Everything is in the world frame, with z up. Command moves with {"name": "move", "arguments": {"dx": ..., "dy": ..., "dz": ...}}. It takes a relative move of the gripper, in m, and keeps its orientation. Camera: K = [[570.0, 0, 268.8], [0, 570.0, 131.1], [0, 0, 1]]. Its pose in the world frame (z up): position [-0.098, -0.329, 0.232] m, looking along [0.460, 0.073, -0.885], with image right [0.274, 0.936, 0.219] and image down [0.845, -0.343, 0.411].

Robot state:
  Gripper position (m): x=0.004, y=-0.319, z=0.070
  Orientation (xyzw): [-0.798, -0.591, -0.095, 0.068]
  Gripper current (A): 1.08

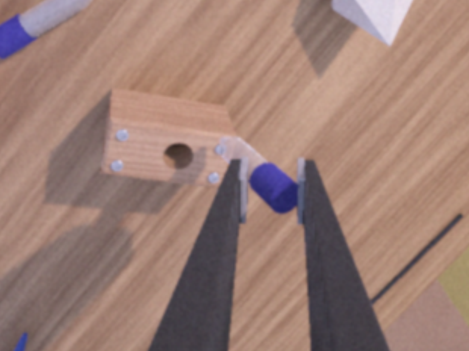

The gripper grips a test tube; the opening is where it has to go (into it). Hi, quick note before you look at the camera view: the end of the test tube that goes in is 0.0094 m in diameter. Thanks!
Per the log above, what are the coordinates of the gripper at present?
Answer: x=0.004, y=-0.319, z=0.070
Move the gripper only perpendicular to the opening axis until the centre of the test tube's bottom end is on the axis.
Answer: {"name": "move", "arguments": {"dx": 0.004, "dy": -0.018, "dz": 0.000}}
